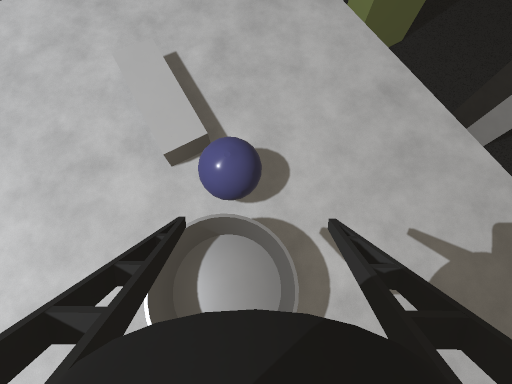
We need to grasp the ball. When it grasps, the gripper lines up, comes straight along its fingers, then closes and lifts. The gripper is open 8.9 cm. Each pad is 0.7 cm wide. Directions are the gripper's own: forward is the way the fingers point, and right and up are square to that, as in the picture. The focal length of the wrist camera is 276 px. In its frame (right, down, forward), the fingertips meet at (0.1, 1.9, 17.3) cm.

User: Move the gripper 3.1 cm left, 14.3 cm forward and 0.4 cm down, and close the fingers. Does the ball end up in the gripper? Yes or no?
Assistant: Yes

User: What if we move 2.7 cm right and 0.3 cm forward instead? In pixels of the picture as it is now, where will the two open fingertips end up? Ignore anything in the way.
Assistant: (228, 220) and (368, 222)

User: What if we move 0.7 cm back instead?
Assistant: (182, 226) and (330, 228)

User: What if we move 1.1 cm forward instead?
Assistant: (189, 215) and (324, 217)

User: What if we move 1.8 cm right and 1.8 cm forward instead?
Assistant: (218, 211) and (347, 213)
